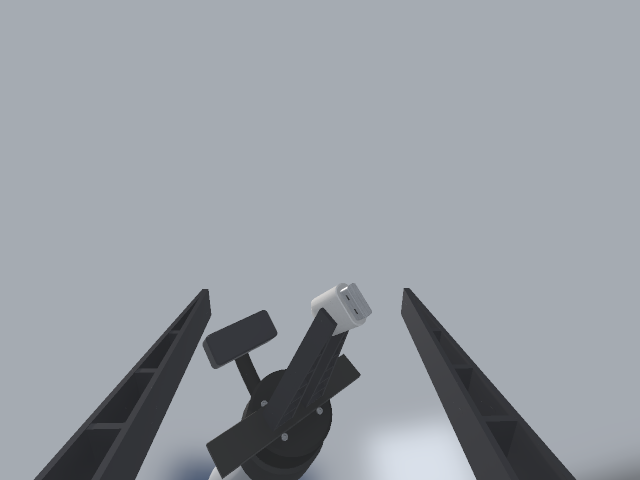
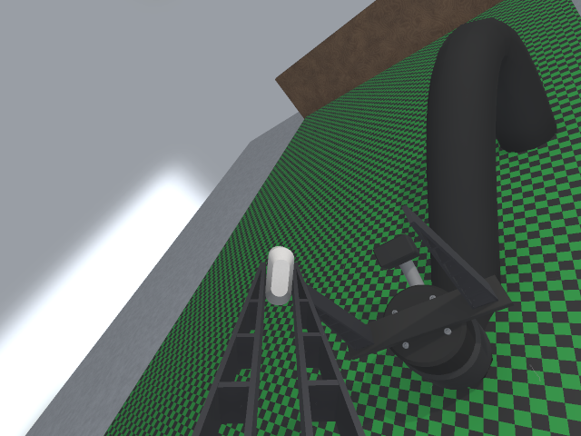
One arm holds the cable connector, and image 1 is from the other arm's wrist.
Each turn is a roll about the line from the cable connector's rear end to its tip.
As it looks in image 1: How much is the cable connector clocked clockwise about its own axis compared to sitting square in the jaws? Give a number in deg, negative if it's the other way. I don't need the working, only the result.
-5.2
